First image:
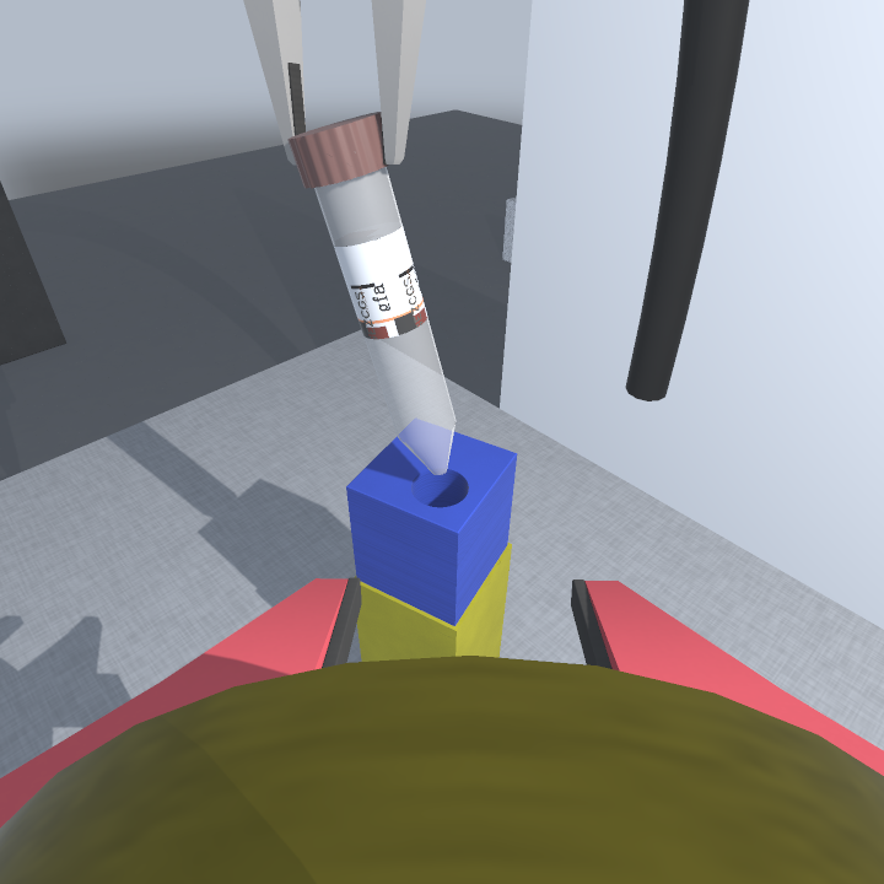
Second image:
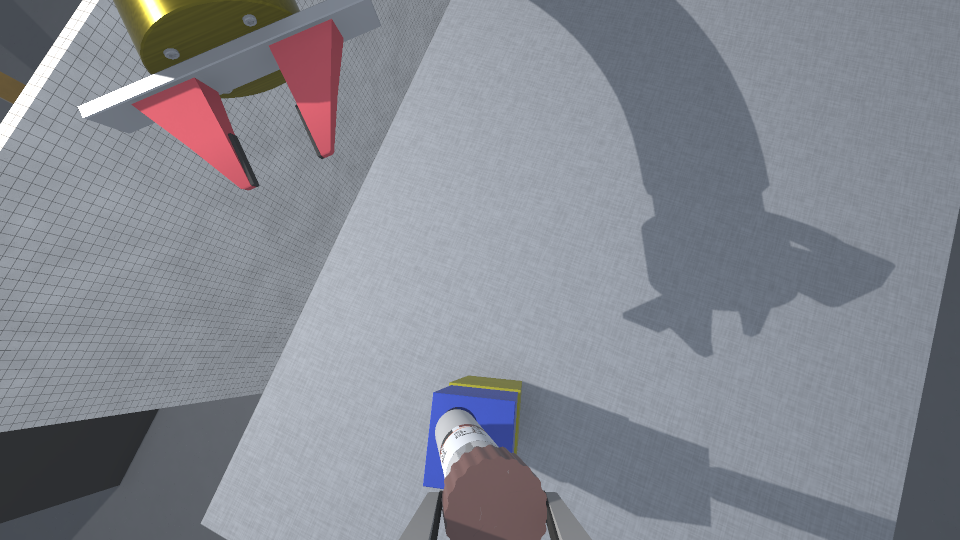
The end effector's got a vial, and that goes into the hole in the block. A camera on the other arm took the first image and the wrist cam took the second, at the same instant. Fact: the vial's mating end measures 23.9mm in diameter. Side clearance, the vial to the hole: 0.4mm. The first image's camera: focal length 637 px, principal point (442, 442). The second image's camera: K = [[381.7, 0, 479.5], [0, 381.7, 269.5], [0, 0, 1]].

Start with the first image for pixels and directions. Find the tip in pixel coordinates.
(439, 471)
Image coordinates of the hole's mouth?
(439, 487)
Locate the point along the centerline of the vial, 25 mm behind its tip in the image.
(424, 419)
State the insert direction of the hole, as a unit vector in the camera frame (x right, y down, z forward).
[-0.01, 0.78, 0.63]
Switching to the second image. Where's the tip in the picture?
(452, 424)
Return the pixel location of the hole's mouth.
(458, 426)
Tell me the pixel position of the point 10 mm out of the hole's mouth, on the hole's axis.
(455, 430)
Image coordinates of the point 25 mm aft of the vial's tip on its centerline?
(457, 433)
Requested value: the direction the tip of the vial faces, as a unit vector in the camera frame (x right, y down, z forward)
[-0.17, 0.20, 0.97]
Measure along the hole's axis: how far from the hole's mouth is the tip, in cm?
1.26 cm
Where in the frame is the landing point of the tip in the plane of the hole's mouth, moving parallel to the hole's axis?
(456, 420)
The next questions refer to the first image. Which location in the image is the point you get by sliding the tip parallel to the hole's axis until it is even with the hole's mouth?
(439, 493)
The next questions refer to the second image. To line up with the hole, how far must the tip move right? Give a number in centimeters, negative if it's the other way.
0.16
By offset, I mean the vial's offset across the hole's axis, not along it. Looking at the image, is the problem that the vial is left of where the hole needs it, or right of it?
It's left of it.
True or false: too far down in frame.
False
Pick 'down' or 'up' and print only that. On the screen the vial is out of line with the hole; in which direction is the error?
up
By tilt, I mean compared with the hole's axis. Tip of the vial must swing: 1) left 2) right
2
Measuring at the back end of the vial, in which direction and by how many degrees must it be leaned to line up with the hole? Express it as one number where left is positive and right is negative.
+16°
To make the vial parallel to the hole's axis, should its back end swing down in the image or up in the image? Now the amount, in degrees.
1° up
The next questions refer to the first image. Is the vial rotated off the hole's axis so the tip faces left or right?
Right
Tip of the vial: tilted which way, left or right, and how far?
15° to the right
